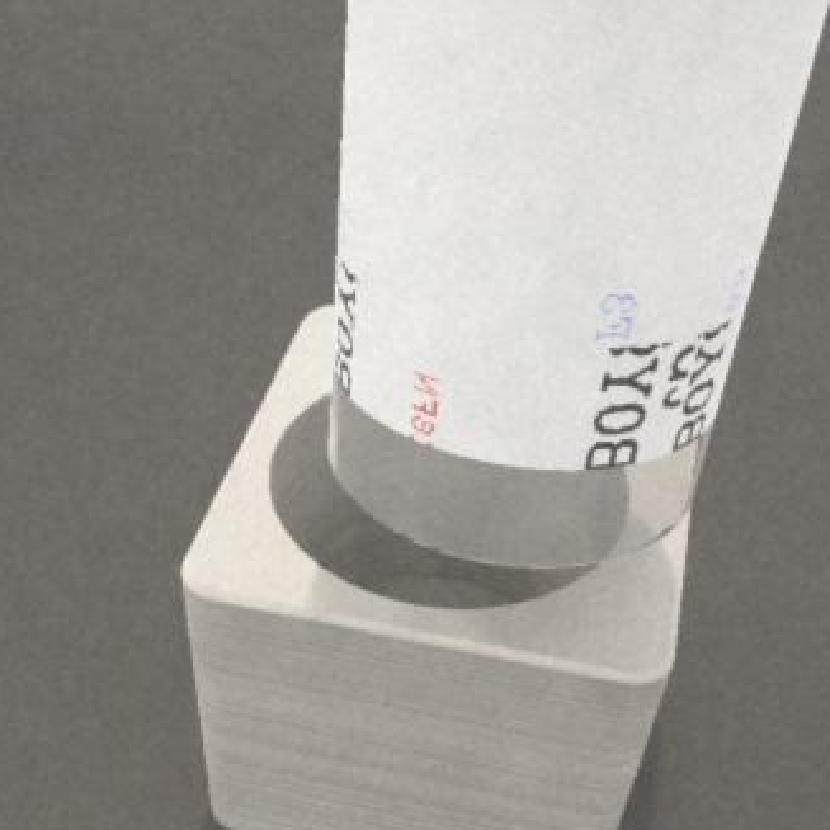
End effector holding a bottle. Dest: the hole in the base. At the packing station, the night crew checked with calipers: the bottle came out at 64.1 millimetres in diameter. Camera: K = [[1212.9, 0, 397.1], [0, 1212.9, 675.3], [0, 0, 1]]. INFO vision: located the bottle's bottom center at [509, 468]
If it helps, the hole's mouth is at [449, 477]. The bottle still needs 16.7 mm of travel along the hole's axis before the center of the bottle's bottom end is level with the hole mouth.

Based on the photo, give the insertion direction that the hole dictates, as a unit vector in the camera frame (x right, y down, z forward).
[-0.04, 0.64, 0.76]

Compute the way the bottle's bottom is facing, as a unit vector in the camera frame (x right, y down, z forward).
[-0.08, 0.76, 0.65]

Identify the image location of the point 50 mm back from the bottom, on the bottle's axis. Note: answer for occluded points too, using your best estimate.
[554, 179]

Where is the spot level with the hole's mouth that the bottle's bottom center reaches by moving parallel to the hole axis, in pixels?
[499, 537]

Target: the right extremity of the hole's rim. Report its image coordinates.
[629, 498]

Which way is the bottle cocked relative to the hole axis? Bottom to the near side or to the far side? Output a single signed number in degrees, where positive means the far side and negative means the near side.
-9.4

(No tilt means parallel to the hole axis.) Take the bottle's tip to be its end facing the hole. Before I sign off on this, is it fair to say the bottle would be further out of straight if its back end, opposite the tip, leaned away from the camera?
Yes

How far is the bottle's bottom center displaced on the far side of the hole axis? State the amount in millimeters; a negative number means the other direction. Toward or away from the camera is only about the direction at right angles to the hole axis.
-15.4

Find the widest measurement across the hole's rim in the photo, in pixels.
361 px

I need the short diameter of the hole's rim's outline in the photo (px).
238 px

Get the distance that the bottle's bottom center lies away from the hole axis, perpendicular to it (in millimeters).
18.8 mm
